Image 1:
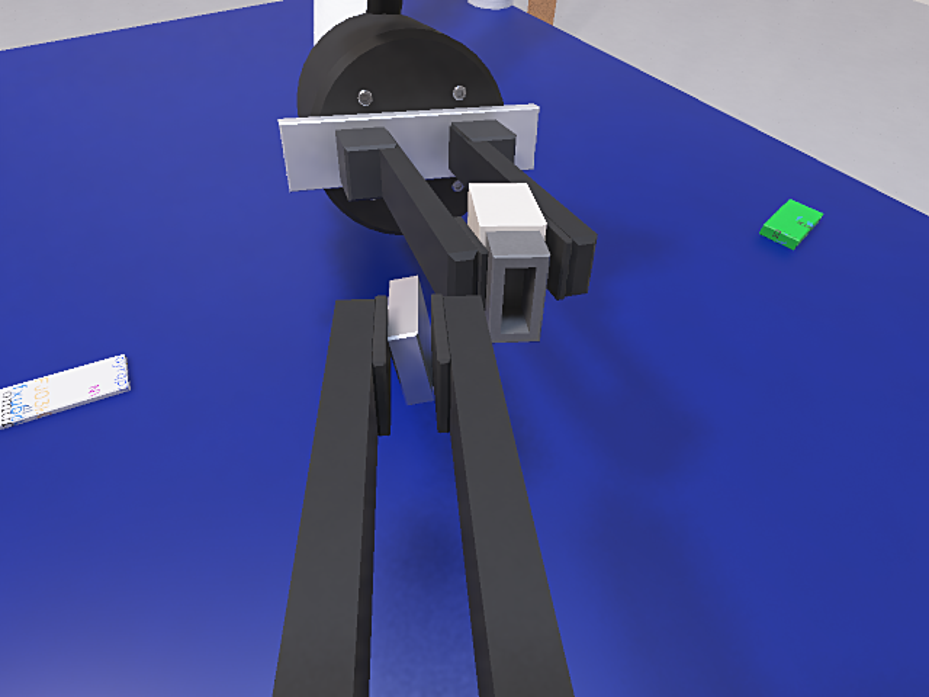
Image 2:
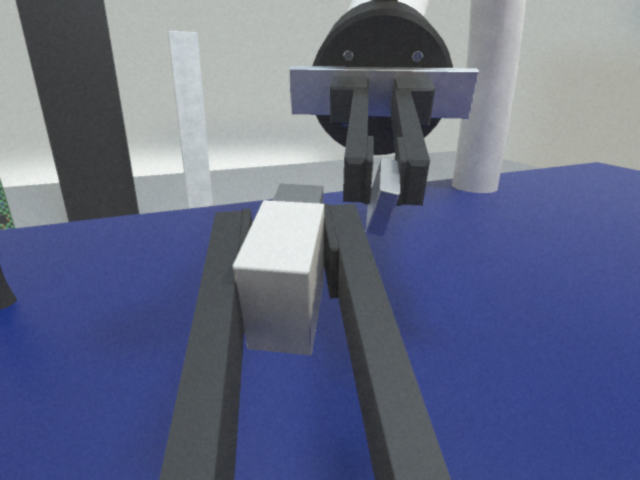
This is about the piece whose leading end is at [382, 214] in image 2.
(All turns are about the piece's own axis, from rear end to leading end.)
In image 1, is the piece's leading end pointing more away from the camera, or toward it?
away
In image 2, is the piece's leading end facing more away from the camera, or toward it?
toward
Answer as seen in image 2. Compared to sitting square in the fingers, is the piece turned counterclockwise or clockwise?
clockwise
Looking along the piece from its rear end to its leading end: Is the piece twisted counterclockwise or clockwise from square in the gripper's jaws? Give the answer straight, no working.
counterclockwise
